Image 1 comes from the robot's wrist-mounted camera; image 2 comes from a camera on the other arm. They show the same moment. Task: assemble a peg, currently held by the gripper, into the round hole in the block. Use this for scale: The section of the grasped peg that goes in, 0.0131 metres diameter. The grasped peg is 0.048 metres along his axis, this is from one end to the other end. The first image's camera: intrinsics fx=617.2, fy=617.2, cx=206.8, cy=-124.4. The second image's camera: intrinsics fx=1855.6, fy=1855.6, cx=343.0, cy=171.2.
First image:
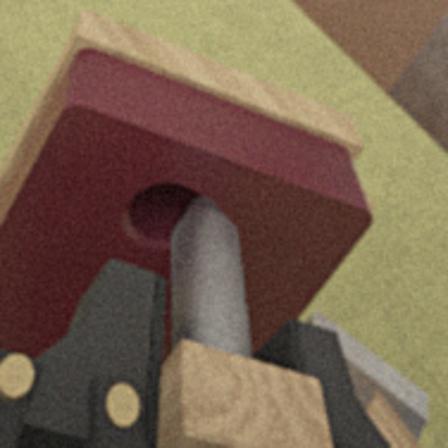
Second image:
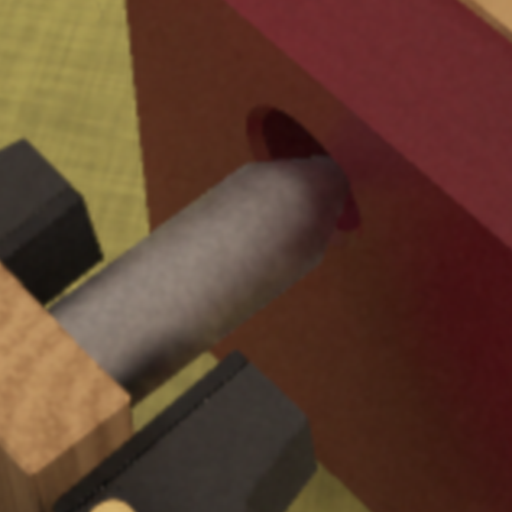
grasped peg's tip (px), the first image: [202, 205]
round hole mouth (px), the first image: [166, 217]
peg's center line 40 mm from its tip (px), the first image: [216, 429]
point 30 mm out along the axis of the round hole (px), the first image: [166, 372]
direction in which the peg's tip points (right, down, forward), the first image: [-0.06, -0.34, 0.94]
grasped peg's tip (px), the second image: [335, 174]
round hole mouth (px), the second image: [302, 177]
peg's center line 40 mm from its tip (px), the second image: [38, 397]
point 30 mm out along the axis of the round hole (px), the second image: [91, 334]
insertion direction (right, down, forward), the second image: [0.73, -0.55, 0.41]
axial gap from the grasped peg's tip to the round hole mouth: 0.2 mm
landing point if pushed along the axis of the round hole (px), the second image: [336, 173]
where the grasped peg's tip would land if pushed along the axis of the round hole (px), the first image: [202, 204]

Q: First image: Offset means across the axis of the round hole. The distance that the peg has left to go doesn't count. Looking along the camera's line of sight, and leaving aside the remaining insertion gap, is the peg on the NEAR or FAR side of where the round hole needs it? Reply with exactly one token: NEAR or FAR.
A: NEAR

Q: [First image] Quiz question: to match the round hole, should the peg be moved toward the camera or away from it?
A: Away from it

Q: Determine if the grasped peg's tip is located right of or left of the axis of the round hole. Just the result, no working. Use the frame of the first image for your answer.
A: right

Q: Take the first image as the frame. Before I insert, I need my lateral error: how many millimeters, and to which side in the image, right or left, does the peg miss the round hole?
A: 7.7 mm, right
